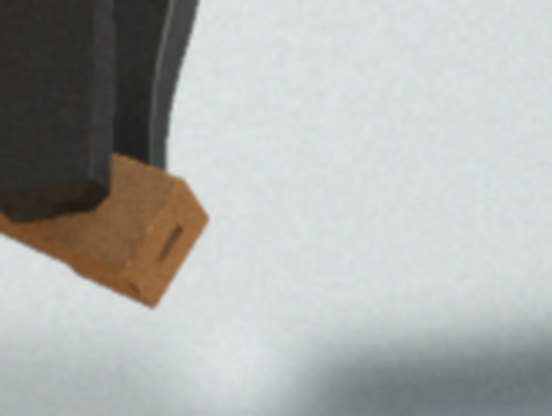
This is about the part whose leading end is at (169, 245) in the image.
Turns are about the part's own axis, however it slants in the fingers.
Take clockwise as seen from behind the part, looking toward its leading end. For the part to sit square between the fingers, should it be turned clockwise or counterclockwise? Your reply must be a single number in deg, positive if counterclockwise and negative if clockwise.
-8
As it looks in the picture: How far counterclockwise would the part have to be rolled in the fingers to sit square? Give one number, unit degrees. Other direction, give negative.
8
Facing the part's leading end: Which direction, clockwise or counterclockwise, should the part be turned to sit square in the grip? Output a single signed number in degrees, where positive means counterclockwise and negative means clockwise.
8
